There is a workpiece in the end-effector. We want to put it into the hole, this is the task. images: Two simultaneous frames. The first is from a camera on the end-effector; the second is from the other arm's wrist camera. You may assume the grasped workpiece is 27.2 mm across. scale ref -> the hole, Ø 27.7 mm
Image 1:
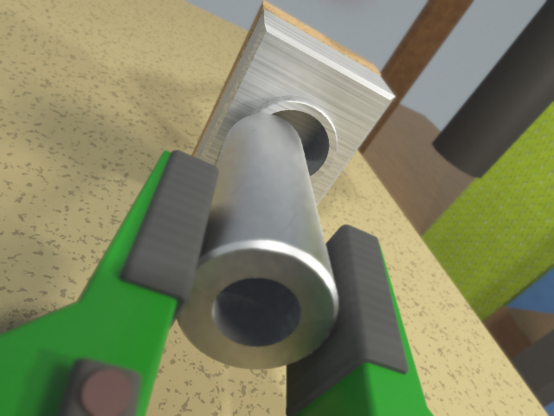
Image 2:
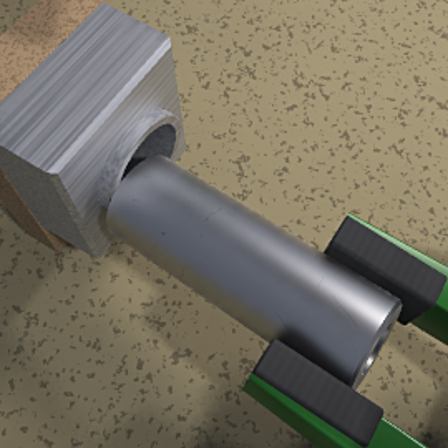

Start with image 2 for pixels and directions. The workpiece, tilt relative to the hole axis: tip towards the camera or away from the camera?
away
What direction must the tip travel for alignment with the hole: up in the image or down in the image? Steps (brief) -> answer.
Tip at [141, 196], hole at [148, 165]
Gap along the axis ≈ 2.3 mm
Pushed straight in, it lands at [134, 192]
Its miss has a component of 30.2 px down in the image
Scale that way ≈ 3.44 px/mm
Offset = 30.2 / 3.44 = 8.8 mm
Answer: up
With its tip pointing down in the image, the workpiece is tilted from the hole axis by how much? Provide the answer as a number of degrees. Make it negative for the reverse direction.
-2
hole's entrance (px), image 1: [289, 148]
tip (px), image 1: [262, 153]
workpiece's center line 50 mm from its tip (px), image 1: [260, 224]
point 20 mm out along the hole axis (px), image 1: [292, 178]
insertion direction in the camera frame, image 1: [-0.03, -0.58, 0.81]
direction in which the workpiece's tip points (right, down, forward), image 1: [-0.02, -0.45, 0.89]
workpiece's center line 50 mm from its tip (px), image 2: [279, 285]
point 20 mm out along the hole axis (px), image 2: [205, 197]
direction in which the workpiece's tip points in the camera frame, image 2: [-0.83, -0.45, 0.35]
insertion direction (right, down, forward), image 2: [-0.87, -0.46, 0.20]
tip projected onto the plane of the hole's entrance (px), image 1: [262, 150]
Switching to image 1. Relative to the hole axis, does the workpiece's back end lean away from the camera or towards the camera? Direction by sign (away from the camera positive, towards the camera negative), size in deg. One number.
-9
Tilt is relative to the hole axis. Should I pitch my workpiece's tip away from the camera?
No.
